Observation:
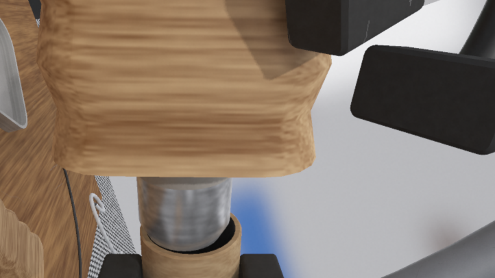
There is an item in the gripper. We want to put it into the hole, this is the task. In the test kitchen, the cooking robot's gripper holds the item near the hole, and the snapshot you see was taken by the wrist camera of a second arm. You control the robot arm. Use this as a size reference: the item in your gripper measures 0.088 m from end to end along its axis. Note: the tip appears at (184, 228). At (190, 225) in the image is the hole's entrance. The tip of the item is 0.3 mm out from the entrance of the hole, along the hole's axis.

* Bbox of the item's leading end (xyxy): [147, 209, 220, 250]
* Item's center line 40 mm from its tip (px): (185, 26)
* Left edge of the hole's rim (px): (146, 226)
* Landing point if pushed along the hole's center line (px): (184, 229)
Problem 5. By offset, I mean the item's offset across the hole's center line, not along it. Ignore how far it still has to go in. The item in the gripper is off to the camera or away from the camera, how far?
To the camera, 1 mm.
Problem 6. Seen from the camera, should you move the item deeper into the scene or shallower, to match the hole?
Deeper
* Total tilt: 1°
